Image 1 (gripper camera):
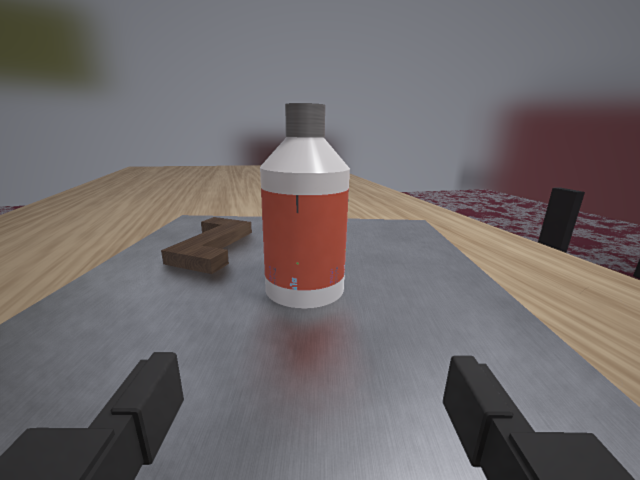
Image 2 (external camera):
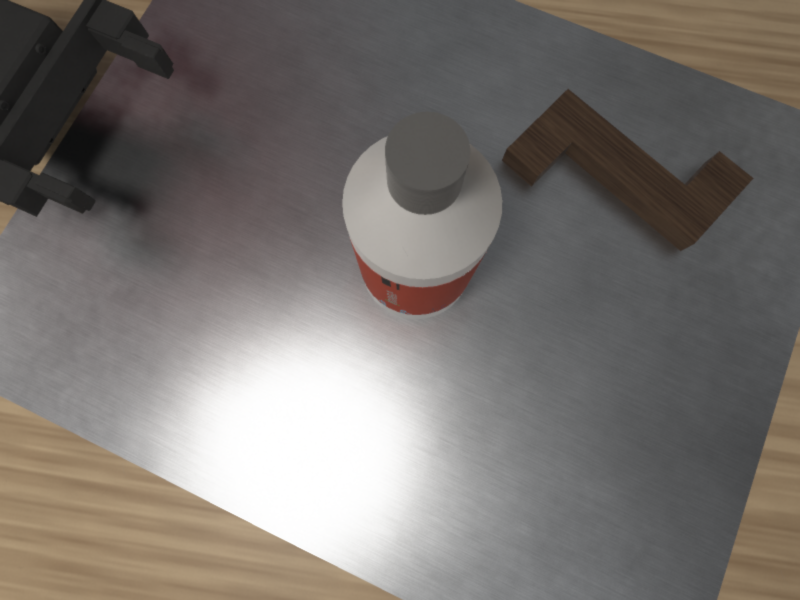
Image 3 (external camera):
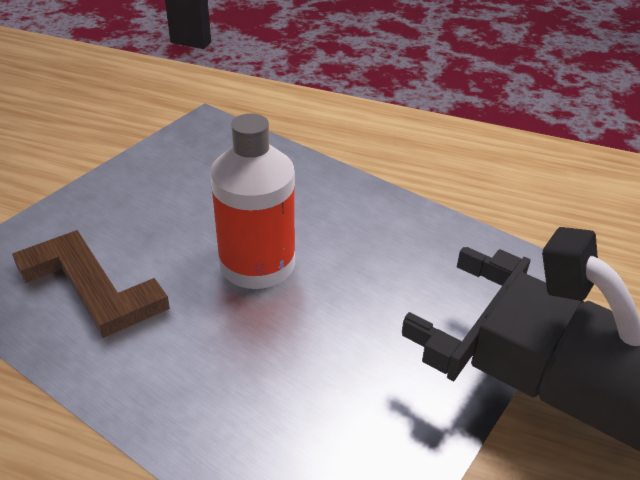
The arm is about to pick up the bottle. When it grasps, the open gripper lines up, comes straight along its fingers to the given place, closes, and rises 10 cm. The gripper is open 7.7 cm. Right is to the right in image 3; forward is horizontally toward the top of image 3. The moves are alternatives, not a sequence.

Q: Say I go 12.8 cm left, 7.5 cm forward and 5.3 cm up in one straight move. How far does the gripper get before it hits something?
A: All the way

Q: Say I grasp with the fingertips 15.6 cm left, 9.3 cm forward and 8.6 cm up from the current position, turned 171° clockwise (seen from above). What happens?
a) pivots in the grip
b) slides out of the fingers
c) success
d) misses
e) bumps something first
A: d

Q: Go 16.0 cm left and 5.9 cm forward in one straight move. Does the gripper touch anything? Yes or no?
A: Yes
